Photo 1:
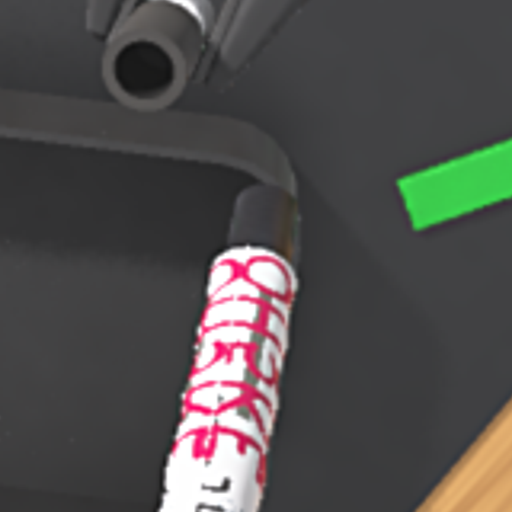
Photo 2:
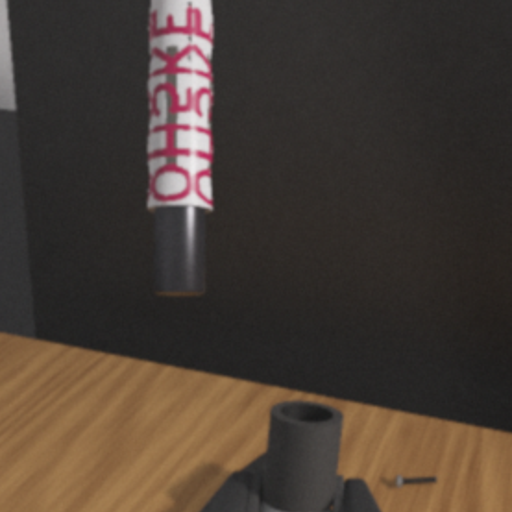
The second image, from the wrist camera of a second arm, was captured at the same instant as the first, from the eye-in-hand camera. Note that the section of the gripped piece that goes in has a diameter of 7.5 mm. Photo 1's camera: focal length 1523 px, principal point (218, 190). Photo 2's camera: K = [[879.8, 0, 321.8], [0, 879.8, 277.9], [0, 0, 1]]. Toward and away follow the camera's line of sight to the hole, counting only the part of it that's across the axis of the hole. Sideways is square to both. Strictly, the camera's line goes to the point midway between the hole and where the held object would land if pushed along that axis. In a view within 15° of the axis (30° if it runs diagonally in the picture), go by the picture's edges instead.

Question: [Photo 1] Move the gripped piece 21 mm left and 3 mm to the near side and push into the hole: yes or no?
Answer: No. Tilt the gripped piece's tail end 7° left and 16° to the near side, pivoting on its tip. Then make that move, and guide it straight in.
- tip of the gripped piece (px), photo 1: (267, 206)
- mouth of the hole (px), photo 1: (144, 70)
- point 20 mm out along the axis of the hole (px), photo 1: (108, 126)
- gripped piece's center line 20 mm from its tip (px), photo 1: (244, 327)
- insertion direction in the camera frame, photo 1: [0.16, -0.39, 0.91]
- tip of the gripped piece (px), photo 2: (179, 293)
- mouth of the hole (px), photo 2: (307, 412)
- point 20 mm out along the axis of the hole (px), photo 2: (321, 280)
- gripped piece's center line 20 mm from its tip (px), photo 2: (180, 160)
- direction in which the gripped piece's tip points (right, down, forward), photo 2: [0.01, 1.00, -0.10]
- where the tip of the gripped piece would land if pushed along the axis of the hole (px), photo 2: (172, 391)
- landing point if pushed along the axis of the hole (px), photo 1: (282, 159)

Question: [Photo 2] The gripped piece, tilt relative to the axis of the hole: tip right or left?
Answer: right

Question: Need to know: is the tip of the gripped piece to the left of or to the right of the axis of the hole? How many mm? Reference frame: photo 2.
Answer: left, 20 mm

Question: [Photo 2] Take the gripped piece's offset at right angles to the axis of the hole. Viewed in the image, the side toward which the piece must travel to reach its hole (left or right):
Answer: Right
